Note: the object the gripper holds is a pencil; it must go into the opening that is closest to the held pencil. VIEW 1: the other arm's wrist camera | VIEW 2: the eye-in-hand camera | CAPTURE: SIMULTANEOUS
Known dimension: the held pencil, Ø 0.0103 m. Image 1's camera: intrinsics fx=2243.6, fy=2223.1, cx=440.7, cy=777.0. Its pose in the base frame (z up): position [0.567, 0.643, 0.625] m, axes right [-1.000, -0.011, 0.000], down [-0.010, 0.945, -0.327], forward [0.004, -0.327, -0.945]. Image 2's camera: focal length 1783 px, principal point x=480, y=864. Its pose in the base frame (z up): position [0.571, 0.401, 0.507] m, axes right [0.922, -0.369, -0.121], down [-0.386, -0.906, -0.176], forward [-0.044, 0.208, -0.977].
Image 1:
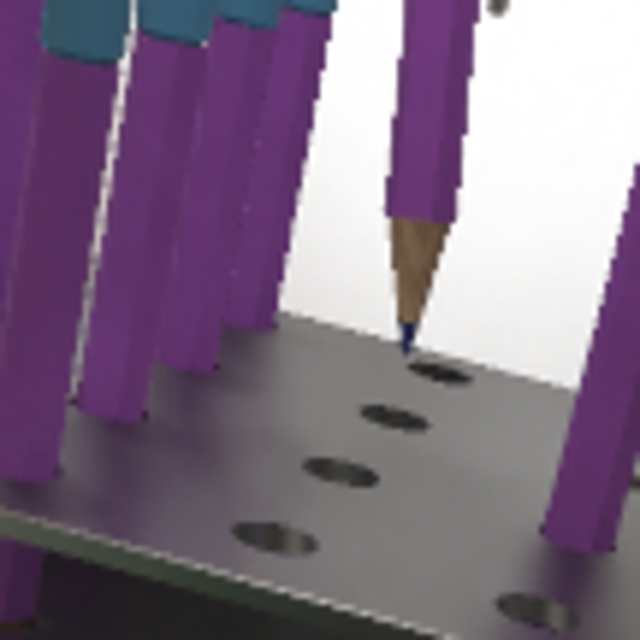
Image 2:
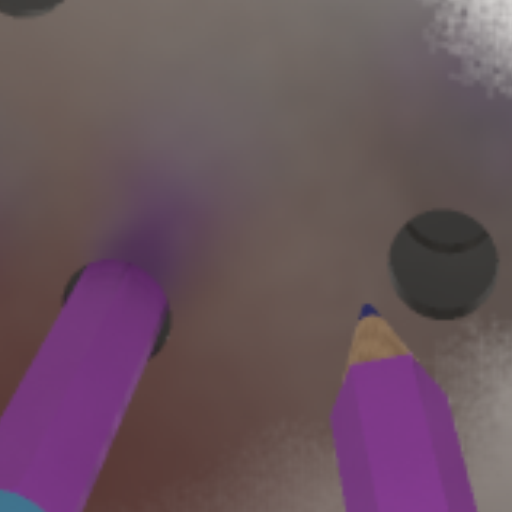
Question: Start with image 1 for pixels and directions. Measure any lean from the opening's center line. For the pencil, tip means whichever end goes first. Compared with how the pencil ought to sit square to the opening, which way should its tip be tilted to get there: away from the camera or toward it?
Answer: Away from the camera

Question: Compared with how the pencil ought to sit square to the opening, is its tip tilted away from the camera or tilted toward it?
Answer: Toward it

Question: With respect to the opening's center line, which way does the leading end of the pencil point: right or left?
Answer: Right

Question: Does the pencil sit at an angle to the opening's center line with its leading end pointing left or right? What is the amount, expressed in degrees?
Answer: Right, 7 deg

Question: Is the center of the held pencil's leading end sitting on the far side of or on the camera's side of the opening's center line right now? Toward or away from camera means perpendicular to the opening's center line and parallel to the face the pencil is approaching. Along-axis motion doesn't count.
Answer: Camera's side

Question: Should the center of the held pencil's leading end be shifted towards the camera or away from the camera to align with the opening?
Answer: Away
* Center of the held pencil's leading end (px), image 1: x=405, y=354
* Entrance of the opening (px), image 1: x=341, y=472
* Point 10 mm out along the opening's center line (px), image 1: x=355, y=405
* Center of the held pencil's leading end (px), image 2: x=367, y=308
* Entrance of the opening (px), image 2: x=443, y=265
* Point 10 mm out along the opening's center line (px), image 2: x=440, y=299
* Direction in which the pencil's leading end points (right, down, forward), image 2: [-0.15, -0.68, 0.71]
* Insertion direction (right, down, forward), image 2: [0.01, -0.60, 0.80]
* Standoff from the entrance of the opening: 19.8 mm
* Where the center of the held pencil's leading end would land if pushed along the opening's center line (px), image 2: x=379, y=239
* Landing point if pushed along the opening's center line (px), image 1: x=375, y=489

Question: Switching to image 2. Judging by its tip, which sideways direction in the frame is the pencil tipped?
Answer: Left

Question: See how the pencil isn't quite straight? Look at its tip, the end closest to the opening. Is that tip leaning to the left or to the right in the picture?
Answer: Left
